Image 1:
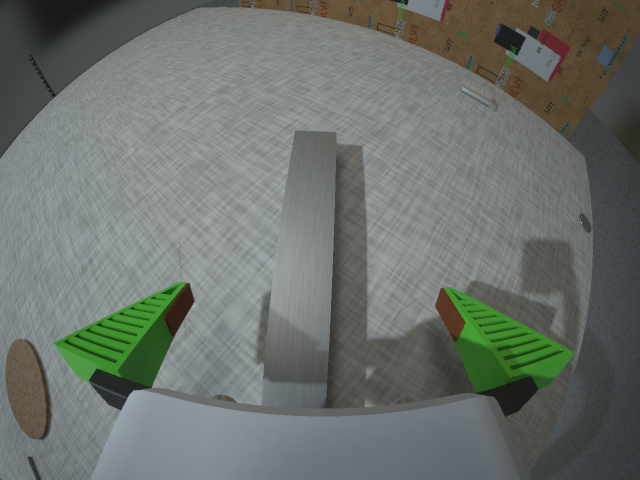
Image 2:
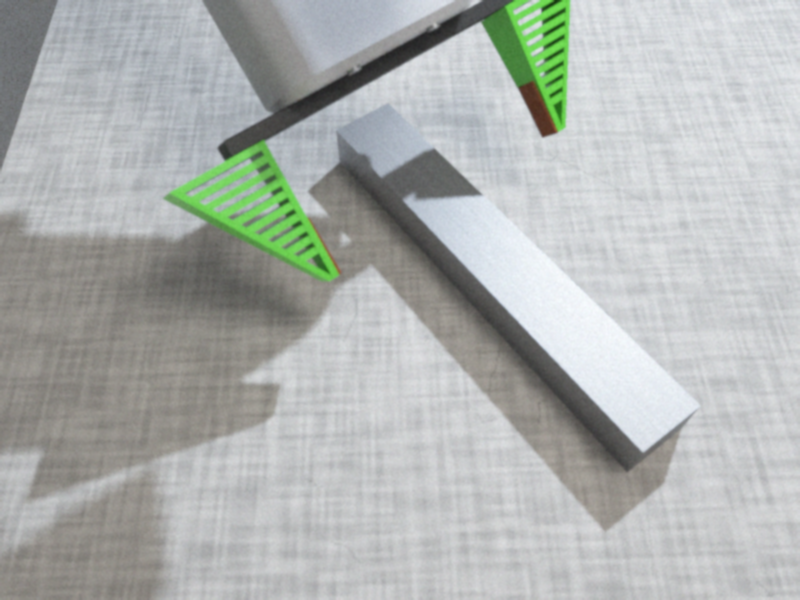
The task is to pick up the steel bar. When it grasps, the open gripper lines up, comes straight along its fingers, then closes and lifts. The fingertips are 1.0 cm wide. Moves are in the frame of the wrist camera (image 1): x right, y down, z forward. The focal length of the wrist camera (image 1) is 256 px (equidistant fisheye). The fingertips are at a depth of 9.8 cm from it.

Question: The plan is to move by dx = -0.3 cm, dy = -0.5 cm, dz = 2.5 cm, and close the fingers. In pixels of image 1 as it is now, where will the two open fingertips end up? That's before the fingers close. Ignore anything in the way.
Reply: (208, 273) and (411, 277)

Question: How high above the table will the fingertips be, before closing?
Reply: 1.3 cm

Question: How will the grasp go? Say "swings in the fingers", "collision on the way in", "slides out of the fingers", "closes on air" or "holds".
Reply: holds
